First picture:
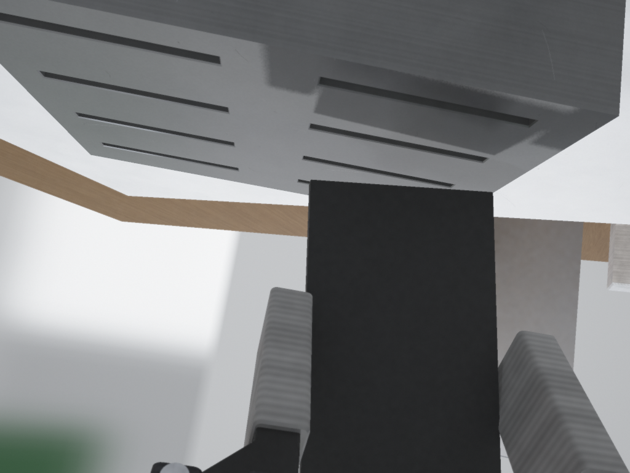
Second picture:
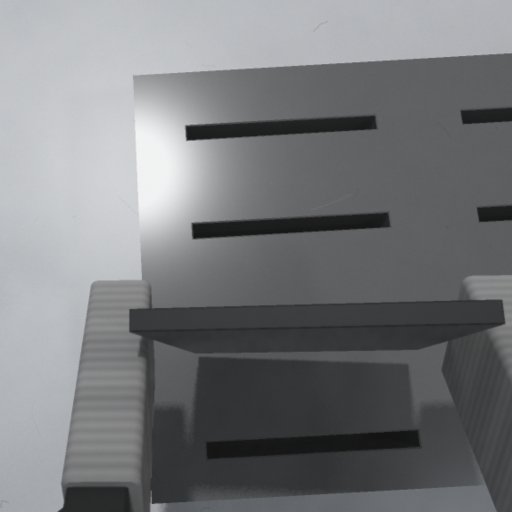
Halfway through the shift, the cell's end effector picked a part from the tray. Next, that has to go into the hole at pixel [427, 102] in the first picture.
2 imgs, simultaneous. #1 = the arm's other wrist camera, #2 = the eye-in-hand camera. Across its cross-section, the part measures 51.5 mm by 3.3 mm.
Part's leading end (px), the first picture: [402, 187]
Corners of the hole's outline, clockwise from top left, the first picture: [320, 77], [536, 120], [528, 127], [318, 85]
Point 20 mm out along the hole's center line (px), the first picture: [416, 182]
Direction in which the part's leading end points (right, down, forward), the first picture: [0.03, -0.98, 0.17]
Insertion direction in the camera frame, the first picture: [0.16, -0.97, 0.19]
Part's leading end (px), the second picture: [303, 344]
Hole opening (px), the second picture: [313, 444]
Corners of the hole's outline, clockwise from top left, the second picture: [206, 442], [418, 430], [420, 447], [207, 459]
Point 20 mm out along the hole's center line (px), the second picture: [327, 451]
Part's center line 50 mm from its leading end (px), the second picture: [307, 329]
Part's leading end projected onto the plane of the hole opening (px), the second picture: [295, 347]
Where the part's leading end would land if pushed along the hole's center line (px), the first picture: [408, 139]
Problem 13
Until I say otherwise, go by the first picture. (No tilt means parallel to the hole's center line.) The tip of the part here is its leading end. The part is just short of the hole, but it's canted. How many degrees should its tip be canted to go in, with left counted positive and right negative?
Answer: -7°
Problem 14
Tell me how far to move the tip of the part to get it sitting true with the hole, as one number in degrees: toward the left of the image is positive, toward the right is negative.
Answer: -7°
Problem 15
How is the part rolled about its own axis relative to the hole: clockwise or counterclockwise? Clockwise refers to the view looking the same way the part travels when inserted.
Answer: Clockwise
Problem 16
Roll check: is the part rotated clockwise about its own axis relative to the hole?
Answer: Yes
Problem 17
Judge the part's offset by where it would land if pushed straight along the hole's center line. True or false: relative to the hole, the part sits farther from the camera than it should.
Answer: True
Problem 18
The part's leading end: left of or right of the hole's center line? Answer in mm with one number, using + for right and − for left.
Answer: -3
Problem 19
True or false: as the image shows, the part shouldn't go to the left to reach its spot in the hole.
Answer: True
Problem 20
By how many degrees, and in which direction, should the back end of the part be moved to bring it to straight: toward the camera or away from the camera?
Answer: 2°, toward the camera
